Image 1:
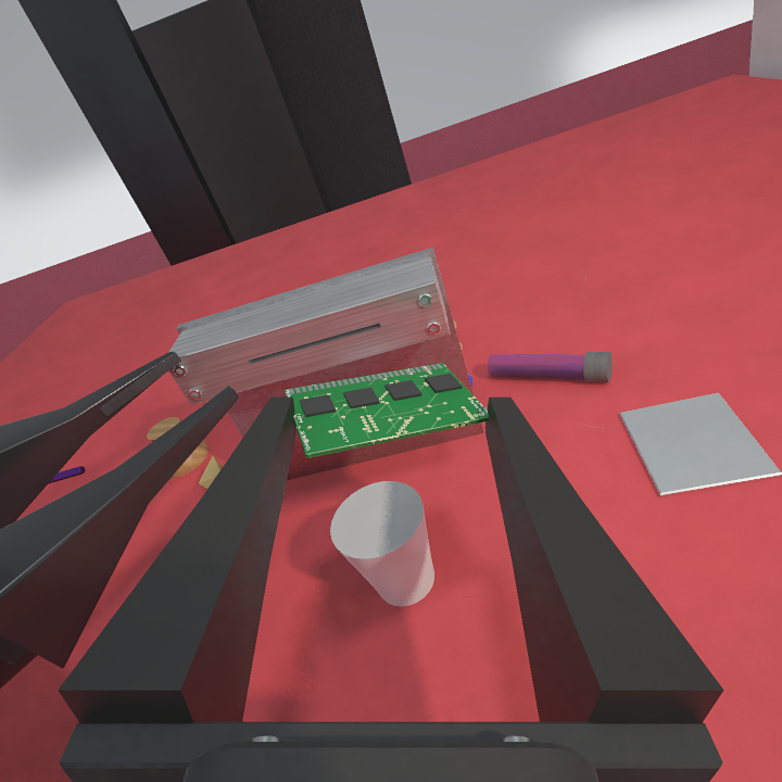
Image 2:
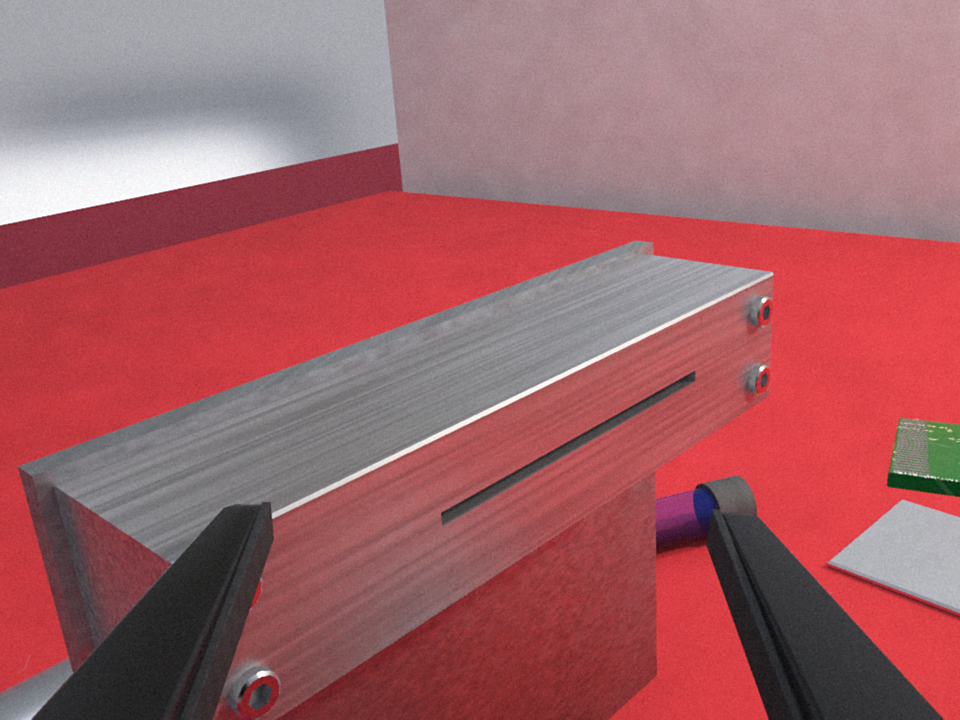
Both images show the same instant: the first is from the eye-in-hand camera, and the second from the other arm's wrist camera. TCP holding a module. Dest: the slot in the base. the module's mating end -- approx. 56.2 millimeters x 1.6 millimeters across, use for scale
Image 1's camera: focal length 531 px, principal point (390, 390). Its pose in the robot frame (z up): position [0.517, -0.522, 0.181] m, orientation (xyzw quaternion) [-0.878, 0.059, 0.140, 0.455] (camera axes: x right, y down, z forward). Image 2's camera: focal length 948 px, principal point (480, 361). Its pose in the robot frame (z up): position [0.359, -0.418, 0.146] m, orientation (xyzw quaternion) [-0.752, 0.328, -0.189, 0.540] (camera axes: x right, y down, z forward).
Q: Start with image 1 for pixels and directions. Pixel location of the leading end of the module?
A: (367, 377)
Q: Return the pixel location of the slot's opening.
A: (313, 344)
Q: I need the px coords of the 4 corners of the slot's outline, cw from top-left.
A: (249, 360), (378, 323), (379, 327), (251, 363)
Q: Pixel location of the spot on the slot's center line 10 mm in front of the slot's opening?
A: (310, 357)
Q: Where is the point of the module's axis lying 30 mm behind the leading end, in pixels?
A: (395, 423)
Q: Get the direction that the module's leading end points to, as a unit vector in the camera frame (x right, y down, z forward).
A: [-0.32, -0.47, 0.82]
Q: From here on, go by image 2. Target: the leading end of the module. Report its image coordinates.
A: (893, 445)
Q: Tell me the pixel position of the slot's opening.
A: (586, 437)
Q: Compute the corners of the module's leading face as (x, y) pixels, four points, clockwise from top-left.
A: (898, 418), (897, 427), (886, 485), (888, 471)
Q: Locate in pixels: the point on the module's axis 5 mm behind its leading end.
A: (935, 450)
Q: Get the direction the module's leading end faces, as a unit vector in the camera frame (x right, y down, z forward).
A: [-0.90, -0.10, 0.41]
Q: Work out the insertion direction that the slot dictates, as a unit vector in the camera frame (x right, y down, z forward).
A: [-0.72, -0.19, 0.67]
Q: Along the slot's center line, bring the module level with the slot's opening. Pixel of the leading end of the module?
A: (678, 391)
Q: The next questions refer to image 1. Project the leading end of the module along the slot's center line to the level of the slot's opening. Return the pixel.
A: (369, 330)
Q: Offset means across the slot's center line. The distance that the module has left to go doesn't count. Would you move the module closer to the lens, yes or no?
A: No
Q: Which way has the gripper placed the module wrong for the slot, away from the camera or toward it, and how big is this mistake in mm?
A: Toward the camera, 10 mm.
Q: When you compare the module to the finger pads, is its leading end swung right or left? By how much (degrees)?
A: Left, 19°
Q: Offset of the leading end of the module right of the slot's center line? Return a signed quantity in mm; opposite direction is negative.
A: 21
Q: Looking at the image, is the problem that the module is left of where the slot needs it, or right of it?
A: It's right of it.
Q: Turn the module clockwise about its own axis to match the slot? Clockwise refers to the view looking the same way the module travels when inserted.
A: No
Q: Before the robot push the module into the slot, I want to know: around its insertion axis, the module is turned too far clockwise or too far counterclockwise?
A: Too far clockwise
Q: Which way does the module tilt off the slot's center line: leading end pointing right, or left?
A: Left
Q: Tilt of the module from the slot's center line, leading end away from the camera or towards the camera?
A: Away
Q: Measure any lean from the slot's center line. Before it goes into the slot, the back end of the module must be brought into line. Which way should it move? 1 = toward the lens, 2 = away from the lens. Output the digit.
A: 2
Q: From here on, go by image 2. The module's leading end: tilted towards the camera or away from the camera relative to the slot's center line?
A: Towards
